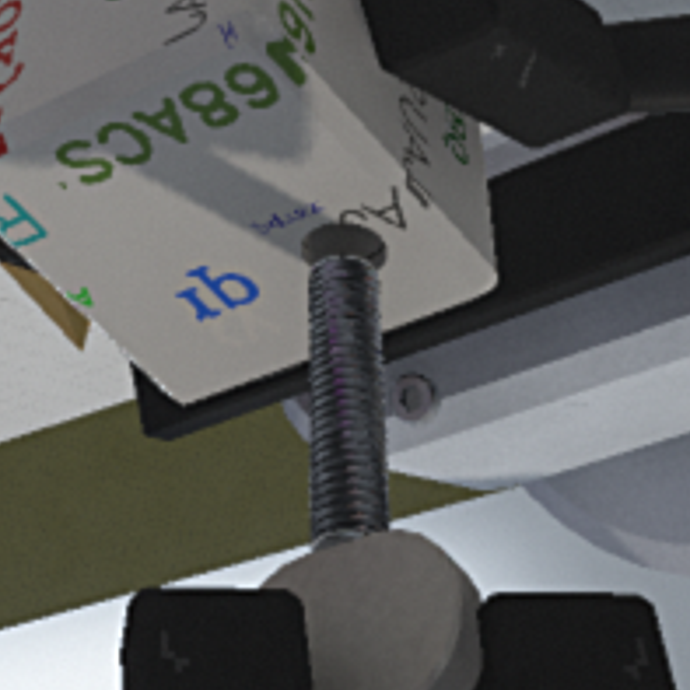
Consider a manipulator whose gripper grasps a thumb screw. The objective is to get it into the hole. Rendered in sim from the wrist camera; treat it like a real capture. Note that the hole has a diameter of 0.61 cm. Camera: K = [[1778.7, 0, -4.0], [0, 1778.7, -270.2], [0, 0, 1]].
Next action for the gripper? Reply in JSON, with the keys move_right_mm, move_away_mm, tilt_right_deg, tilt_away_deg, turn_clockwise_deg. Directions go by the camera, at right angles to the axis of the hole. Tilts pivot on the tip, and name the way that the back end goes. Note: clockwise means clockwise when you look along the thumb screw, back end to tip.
{"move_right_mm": 0.0, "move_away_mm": -0.3, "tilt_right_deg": 0, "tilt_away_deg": 0, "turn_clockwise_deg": 0}

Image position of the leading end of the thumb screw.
[343, 276]

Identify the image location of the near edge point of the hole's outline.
[343, 222]

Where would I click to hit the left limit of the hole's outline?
[300, 250]

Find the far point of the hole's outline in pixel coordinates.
[344, 280]

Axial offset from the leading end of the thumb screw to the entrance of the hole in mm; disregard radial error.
1.9 mm

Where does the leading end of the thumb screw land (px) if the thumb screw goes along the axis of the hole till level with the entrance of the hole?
[343, 254]

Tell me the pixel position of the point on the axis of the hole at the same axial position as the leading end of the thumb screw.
[344, 273]
